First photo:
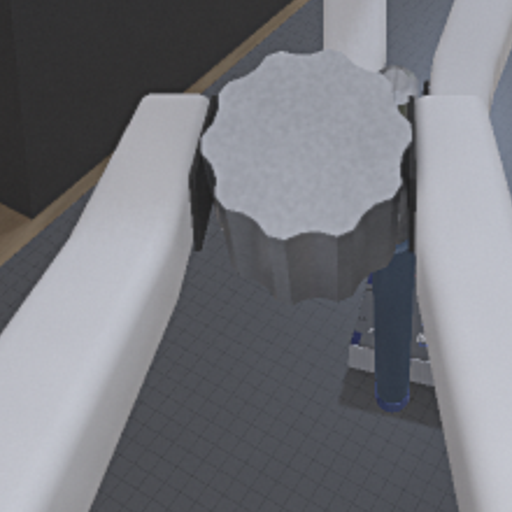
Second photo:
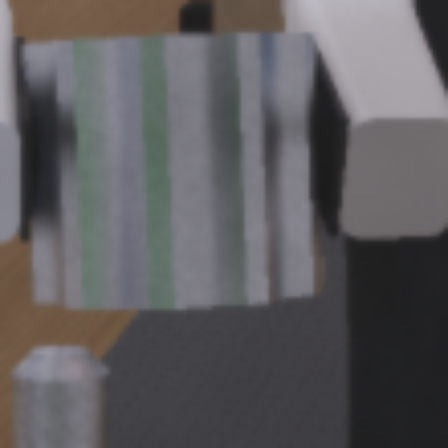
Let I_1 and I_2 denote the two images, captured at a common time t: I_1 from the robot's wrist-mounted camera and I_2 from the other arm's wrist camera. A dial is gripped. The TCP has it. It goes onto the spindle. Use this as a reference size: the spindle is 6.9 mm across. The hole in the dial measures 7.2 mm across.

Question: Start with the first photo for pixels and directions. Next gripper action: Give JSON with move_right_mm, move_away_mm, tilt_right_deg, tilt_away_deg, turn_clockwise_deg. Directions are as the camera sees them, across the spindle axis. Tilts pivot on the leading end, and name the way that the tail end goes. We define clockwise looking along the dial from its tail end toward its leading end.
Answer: {"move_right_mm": 12.5, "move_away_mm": 20.2, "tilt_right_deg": -2, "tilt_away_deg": 3, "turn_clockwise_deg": 0}
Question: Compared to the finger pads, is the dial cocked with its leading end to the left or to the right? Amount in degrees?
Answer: Left, 2°
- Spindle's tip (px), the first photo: [395, 79]
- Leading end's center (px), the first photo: [312, 211]
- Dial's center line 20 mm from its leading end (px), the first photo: [307, 142]
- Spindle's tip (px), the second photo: [60, 350]
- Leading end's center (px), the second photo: [179, 292]
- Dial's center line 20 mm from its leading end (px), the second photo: [170, 53]
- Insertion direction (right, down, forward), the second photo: [0.00, 1.00, 0.05]
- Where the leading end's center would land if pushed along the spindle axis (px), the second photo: [179, 301]
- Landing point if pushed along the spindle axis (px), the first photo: [312, 214]
